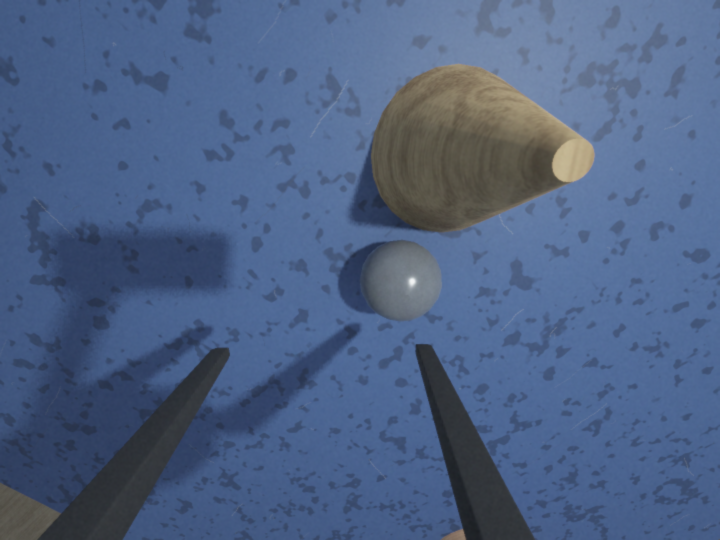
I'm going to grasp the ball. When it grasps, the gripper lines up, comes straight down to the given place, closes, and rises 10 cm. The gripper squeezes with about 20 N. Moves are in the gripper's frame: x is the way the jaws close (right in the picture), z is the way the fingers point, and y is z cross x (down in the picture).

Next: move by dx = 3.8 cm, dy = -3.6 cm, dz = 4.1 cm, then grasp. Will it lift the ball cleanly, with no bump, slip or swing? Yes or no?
No

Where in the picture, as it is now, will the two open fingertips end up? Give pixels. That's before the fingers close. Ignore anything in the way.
(326, 238) and (480, 235)

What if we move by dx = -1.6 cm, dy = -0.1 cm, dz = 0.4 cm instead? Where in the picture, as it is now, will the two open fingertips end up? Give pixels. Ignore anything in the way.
(194, 343) and (375, 340)

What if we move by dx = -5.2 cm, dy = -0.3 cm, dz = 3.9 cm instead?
(158, 303) and (304, 300)
